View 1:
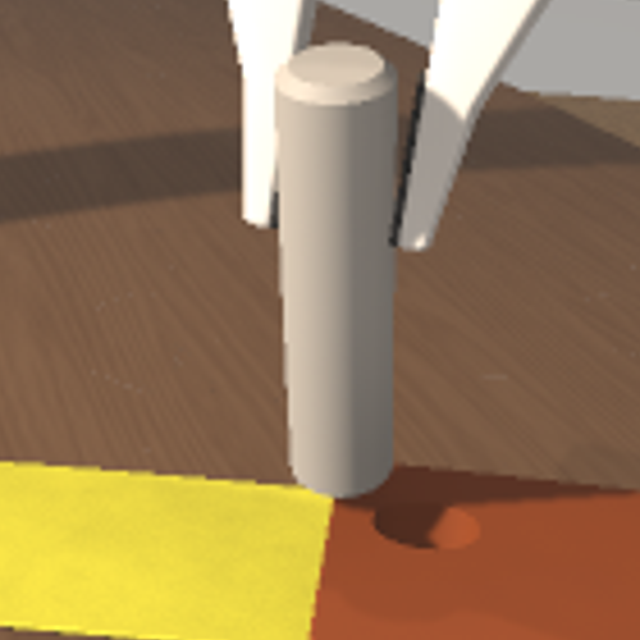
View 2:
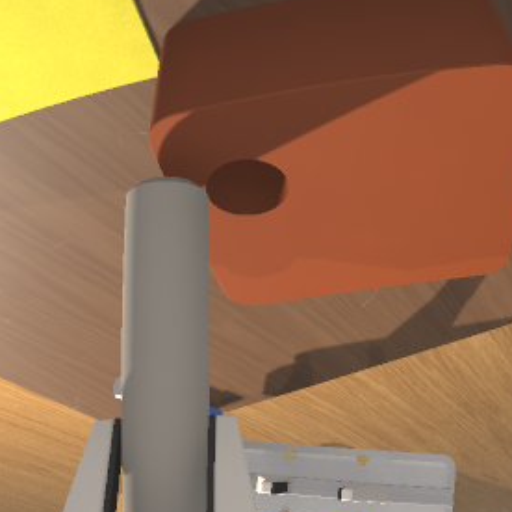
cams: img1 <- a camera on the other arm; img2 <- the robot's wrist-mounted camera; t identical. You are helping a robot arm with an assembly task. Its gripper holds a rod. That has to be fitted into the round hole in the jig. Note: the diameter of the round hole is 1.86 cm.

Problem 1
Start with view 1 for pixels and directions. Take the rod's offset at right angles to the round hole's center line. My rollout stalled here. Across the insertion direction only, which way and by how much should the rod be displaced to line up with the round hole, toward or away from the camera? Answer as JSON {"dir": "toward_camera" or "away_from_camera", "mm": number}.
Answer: {"dir": "toward_camera", "mm": 9}
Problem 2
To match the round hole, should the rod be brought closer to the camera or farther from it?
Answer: Closer
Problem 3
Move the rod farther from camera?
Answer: No
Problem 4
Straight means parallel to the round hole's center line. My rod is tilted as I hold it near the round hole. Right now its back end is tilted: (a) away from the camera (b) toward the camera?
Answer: b
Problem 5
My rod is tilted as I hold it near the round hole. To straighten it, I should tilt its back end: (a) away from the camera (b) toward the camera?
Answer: a
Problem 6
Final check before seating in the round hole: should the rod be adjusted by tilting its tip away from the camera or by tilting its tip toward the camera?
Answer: It should be adjusted by tilting its tip 19° toward the camera.
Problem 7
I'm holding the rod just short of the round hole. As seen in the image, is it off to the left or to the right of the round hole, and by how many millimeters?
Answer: To the left, 15 mm
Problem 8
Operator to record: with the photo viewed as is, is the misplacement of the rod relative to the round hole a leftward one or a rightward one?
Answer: Leftward
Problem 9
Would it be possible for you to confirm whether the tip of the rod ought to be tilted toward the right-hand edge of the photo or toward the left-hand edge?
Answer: It ought to be tilted toward the left-hand edge.
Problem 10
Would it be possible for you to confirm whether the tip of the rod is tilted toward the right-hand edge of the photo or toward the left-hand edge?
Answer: It is tilted toward the right-hand edge.
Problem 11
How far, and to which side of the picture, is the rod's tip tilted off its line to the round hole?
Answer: 4° to the right
